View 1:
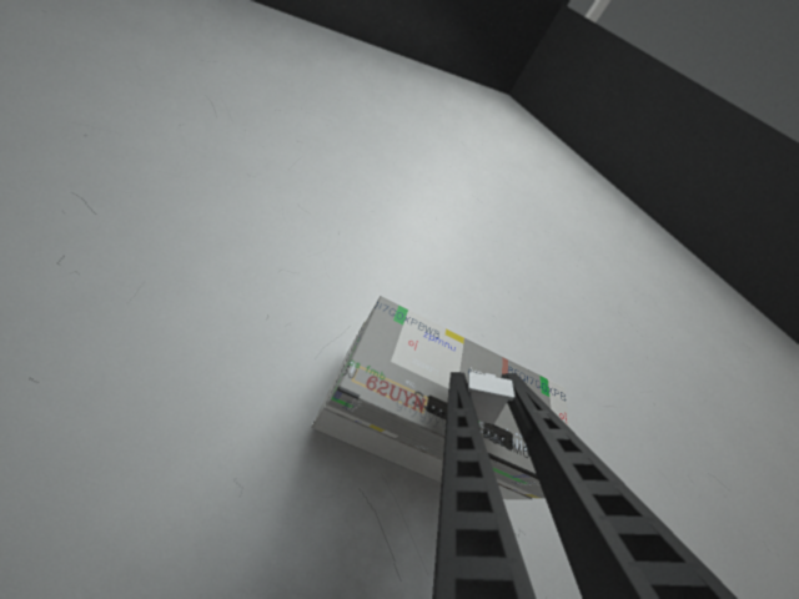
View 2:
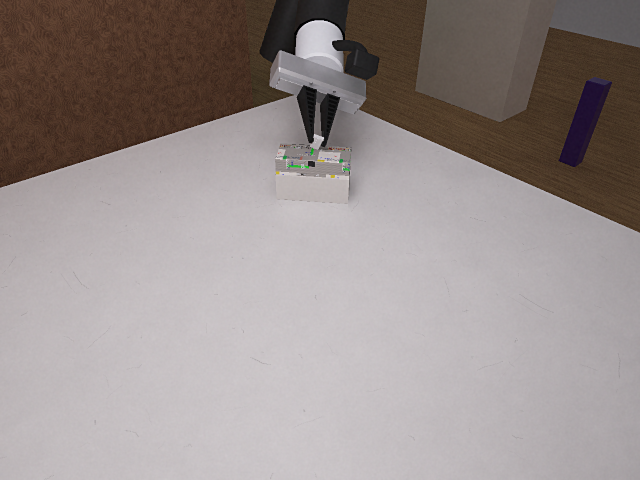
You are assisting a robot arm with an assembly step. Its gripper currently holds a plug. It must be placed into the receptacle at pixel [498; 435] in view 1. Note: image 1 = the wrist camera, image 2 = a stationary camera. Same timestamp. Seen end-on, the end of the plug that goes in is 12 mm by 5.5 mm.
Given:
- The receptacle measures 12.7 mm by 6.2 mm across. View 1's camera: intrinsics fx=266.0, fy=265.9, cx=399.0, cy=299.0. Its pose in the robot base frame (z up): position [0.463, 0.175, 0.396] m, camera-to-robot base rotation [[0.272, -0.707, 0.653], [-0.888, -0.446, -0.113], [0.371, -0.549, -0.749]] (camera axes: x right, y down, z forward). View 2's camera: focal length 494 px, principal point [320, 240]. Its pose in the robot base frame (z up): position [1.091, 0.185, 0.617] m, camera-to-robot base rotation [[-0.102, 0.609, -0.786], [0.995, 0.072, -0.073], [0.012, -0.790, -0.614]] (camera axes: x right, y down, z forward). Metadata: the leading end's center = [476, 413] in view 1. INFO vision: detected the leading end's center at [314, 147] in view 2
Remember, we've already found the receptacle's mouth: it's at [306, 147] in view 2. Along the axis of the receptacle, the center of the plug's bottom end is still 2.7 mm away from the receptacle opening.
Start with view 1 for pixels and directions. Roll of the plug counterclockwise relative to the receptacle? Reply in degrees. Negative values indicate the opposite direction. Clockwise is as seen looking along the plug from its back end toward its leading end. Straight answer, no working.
+2.4
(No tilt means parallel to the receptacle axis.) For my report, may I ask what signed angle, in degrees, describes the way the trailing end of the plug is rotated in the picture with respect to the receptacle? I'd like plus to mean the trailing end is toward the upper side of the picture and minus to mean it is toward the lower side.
+19.9°
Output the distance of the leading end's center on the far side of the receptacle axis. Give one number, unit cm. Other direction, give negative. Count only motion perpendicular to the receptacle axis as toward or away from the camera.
-0.8
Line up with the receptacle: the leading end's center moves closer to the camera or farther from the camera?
farther
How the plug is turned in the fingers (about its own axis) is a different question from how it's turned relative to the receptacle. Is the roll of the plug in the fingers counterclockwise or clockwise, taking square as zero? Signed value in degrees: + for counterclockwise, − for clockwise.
-9.9
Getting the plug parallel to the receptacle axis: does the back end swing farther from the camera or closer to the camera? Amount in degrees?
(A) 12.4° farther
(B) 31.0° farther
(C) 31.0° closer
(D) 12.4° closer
A
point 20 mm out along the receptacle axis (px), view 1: [540, 424]
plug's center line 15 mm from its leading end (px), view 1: [488, 389]
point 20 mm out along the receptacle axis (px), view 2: [305, 133]
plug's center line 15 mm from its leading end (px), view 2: [318, 138]
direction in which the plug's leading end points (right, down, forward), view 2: [-0.35, 0.59, 0.72]
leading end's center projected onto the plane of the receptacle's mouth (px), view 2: [314, 149]
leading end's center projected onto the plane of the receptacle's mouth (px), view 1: [472, 415]
